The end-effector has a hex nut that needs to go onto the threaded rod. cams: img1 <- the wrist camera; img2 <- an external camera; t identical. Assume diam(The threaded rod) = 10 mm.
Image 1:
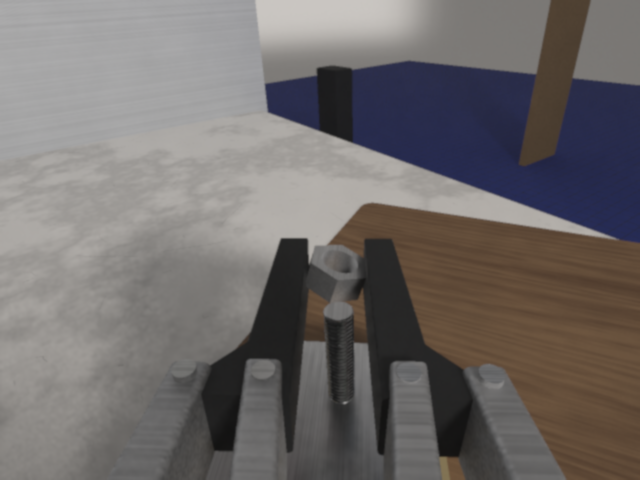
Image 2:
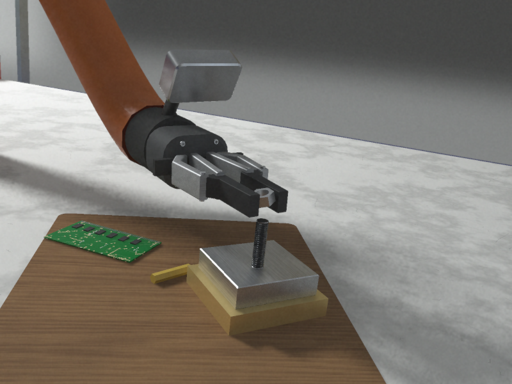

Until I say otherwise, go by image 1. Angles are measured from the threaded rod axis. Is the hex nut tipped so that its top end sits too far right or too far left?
right

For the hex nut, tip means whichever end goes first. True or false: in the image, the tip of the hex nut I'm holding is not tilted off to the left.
False

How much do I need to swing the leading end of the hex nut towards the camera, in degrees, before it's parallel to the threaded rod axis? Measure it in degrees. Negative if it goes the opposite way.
2

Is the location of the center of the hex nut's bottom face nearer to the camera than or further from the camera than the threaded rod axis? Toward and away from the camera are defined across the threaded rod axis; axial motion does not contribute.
nearer

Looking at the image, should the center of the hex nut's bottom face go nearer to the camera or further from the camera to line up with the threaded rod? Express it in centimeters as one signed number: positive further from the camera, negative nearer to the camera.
0.34

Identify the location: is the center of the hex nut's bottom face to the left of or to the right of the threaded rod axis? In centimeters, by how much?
0.16 cm left

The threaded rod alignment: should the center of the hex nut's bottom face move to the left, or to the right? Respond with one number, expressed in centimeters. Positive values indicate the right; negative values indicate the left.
0.16

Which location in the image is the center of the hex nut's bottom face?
x=332, y=284

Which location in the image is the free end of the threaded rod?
x=338, y=310

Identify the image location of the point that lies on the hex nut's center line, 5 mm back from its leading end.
x=336, y=270

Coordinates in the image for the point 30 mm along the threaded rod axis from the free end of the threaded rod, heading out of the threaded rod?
x=335, y=228

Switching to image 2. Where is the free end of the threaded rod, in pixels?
x=262, y=220

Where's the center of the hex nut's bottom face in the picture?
x=263, y=202

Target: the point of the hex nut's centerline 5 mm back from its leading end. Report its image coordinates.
x=262, y=197

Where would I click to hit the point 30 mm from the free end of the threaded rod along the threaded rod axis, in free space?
x=266, y=183

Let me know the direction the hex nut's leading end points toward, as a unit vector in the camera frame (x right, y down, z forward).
[0.16, 0.89, 0.42]

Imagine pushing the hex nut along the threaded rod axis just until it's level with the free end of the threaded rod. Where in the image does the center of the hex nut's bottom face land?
x=261, y=218

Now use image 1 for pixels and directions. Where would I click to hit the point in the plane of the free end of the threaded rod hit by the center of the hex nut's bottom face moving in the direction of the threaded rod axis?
x=333, y=317

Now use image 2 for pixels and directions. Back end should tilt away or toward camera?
away

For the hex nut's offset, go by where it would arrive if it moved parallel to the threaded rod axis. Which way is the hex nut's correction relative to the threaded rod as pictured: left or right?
Right

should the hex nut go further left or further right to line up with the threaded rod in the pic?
further right
